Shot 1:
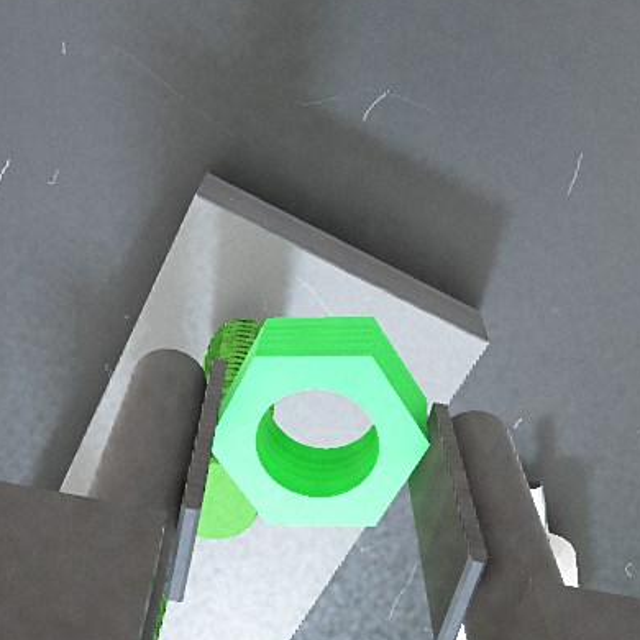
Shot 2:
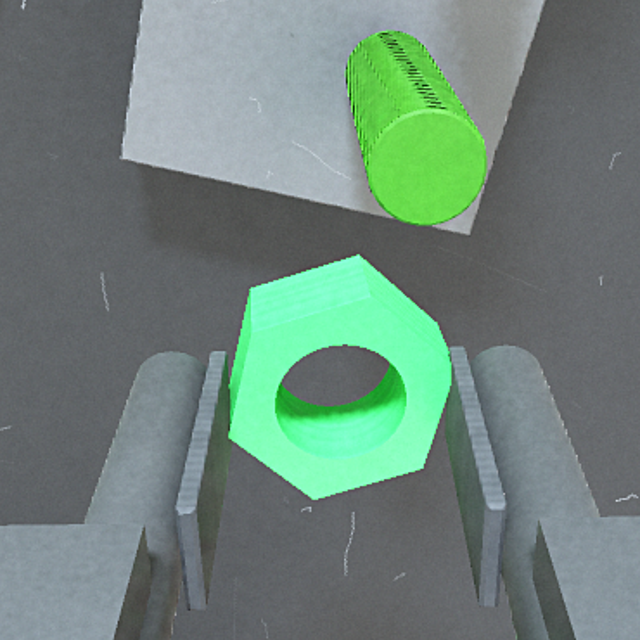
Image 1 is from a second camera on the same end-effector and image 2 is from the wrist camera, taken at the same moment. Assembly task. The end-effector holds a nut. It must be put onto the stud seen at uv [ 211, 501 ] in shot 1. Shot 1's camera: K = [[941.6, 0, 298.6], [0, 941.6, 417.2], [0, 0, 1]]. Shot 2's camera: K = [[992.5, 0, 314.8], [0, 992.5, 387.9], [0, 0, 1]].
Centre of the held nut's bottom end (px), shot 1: (323, 399)
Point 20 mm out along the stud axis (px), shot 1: (194, 580)
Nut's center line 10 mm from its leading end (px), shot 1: (318, 432)
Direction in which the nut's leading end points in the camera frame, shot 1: [0.09, -0.47, 0.88]
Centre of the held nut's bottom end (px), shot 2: (331, 354)
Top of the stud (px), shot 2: (427, 169)
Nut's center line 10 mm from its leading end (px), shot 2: (338, 389)
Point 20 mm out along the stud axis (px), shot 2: (449, 223)
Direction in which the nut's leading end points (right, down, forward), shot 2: [-0.07, -0.49, 0.87]
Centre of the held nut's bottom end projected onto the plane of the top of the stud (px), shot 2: (331, 342)
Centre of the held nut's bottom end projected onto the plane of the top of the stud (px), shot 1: (324, 387)
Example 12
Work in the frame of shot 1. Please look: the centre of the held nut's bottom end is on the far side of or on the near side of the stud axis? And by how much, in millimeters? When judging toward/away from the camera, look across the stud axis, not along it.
Near side, 23 mm
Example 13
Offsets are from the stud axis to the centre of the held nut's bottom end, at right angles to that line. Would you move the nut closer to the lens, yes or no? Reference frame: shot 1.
No
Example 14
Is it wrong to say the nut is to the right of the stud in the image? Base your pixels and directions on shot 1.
No
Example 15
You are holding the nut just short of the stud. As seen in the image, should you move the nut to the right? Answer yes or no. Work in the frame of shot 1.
No
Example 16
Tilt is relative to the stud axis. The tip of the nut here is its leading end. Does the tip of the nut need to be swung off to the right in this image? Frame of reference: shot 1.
No.
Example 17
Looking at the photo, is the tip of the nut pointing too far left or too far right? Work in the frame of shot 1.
It's pointing too far right.
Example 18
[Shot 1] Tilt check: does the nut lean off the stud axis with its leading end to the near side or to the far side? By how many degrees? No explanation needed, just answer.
0°
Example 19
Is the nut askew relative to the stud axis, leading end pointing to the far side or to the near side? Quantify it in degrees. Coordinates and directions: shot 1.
0°
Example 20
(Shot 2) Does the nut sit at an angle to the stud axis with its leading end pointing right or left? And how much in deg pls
Left, 3°
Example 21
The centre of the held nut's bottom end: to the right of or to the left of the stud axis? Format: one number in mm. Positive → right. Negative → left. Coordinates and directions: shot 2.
-17
